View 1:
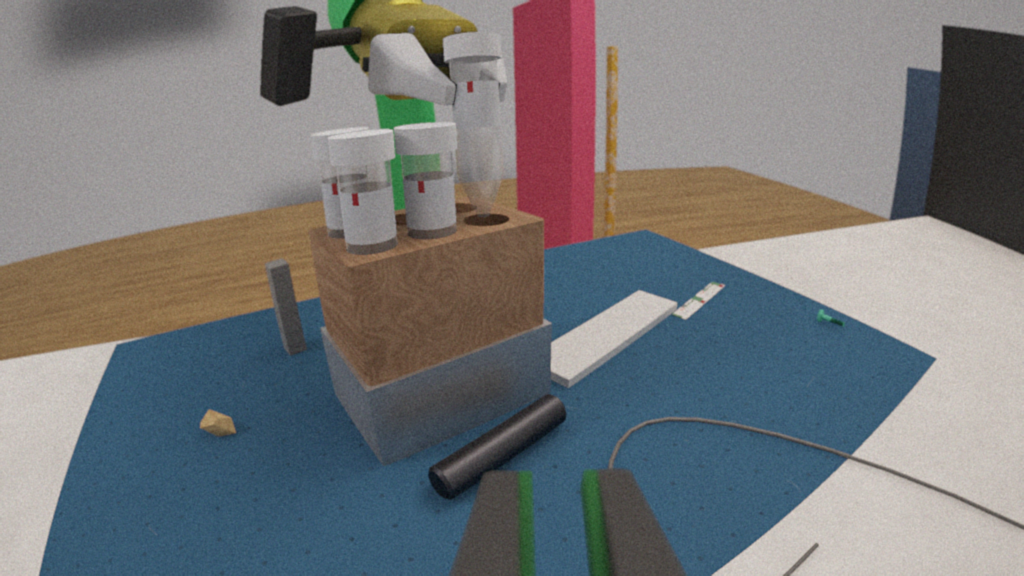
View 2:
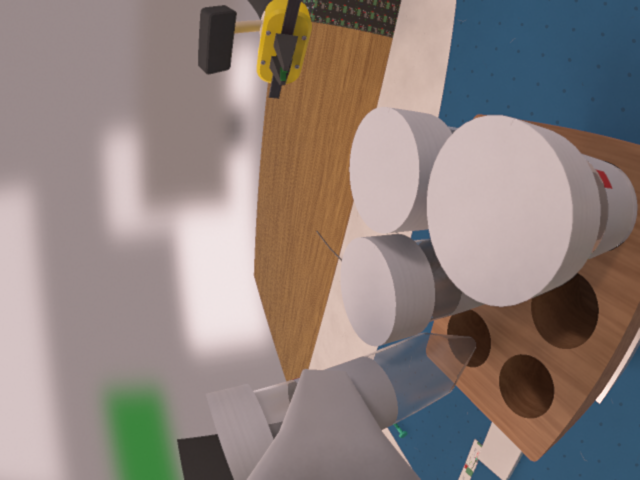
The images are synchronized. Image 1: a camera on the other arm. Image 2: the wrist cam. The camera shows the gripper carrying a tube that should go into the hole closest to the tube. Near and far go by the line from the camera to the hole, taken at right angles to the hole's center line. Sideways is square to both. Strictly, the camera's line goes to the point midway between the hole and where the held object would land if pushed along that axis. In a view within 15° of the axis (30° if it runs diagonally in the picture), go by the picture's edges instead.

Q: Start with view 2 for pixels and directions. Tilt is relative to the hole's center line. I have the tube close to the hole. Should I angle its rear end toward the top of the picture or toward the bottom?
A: Top

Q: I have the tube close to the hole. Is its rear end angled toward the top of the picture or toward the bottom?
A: Bottom

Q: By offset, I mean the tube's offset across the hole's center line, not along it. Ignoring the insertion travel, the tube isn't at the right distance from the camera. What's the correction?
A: Move it farther from the camera.

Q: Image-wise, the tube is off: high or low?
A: Low

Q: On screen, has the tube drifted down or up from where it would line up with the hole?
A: Down

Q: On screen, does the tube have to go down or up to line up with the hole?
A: Up

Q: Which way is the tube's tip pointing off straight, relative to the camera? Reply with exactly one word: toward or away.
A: away

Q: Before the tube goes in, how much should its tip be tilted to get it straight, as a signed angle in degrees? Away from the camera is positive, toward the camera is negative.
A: -2°

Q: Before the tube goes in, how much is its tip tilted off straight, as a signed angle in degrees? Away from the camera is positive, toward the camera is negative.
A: +2°
